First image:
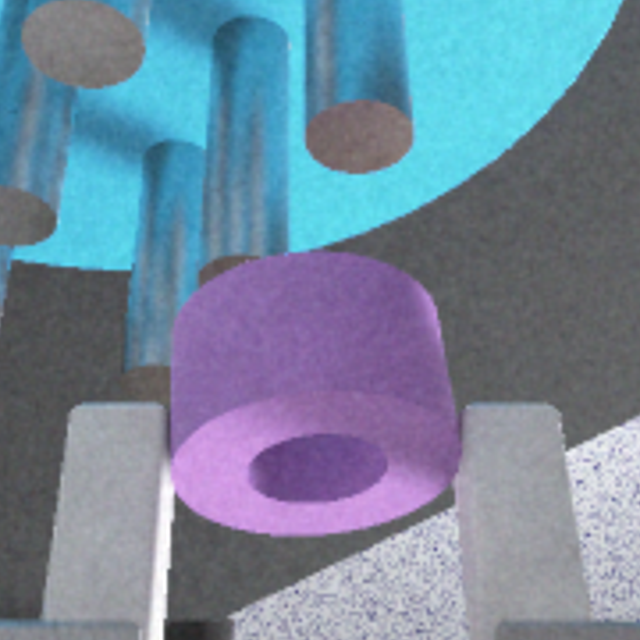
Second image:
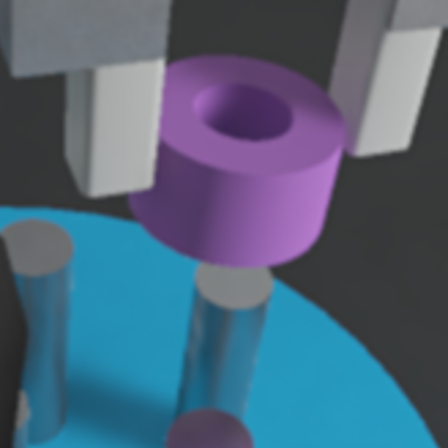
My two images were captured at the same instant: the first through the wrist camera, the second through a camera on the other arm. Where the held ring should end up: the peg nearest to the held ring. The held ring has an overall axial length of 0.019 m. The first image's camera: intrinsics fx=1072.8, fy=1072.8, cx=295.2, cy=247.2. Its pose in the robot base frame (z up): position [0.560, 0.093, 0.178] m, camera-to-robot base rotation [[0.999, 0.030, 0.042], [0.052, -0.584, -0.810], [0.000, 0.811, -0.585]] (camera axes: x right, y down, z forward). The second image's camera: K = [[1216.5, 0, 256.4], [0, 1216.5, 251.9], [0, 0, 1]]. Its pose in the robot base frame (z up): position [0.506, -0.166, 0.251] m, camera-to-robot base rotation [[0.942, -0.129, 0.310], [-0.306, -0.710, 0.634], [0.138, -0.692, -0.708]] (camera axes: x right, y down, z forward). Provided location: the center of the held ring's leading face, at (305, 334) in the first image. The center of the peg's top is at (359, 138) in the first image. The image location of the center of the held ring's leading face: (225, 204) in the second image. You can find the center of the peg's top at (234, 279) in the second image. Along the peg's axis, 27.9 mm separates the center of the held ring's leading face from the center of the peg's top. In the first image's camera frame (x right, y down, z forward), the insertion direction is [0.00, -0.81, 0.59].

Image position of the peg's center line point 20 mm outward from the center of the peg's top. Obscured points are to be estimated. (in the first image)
(364, 256)
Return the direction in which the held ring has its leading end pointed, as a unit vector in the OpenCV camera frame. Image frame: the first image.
[-0.07, -0.76, 0.64]
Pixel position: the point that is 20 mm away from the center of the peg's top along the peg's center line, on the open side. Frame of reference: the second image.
(247, 205)
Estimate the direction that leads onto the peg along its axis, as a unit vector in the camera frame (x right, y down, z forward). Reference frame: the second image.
[-0.14, 0.69, 0.71]
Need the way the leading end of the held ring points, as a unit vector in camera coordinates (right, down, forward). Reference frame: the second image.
[-0.17, 0.75, 0.63]
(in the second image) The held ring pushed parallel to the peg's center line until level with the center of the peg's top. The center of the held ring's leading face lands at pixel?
(208, 310)
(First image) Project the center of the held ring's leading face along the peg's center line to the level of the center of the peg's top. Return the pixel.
(304, 167)
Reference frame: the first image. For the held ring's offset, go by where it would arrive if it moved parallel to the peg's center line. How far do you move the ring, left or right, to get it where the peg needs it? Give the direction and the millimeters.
7.8 mm right
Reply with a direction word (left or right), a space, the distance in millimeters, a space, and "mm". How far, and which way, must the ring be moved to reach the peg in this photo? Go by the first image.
right 7.8 mm
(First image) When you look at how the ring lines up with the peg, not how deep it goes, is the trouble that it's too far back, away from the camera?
Yes
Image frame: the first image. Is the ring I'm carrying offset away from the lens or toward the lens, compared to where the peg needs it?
It's offset away from the lens.
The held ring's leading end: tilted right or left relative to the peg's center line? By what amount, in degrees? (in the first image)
left, 3.9°
